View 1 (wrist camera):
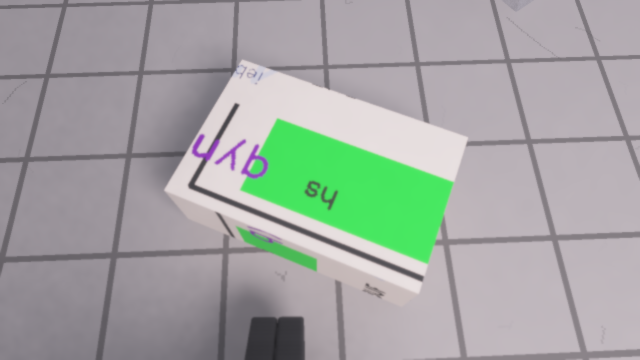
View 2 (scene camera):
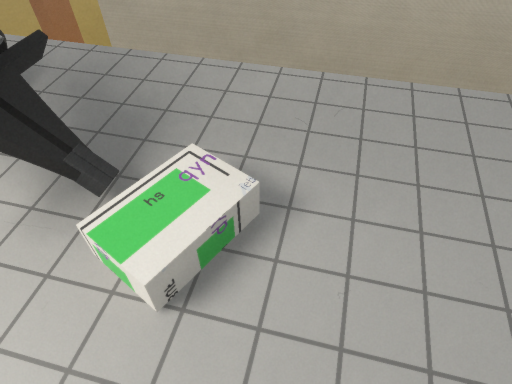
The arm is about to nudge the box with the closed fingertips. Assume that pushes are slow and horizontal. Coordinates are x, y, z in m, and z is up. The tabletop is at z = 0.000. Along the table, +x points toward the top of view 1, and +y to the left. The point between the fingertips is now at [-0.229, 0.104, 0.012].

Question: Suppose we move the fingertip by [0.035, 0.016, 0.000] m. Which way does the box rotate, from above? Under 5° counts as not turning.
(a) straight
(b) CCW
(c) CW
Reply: c
